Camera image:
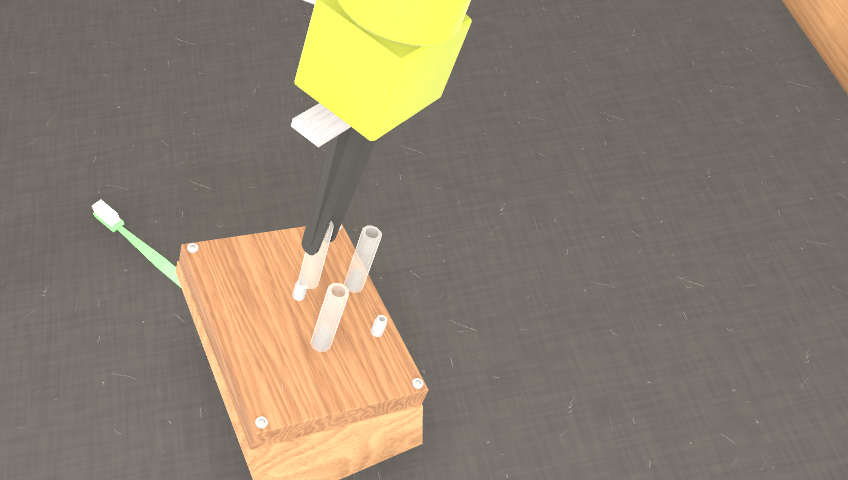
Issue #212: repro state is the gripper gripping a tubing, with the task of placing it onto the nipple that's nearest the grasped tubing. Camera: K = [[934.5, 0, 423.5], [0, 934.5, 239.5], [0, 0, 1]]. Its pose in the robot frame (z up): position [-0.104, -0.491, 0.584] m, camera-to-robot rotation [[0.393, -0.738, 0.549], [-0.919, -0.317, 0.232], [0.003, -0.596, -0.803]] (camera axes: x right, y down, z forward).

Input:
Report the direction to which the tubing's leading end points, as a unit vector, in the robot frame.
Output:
[-0.23, 0.17, -0.96]
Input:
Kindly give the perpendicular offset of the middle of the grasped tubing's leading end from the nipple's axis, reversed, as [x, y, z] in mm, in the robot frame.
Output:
[-0.6, 3.3, 0.9]
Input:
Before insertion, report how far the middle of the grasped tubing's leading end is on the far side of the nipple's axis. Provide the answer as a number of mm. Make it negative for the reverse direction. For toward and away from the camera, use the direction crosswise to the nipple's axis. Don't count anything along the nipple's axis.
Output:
-0.2
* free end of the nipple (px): (302, 282)
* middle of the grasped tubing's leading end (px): (308, 281)
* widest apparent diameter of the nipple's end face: 10 px
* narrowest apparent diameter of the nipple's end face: 8 px
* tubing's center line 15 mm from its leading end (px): (312, 265)
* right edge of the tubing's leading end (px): (318, 284)
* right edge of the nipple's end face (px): (307, 283)
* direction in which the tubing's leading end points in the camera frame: [-0.25, 0.69, 0.68]
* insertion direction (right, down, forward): [-0.28, 0.67, 0.69]
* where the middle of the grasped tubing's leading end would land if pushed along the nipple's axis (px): (307, 284)
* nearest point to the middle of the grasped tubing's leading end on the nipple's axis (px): (303, 279)
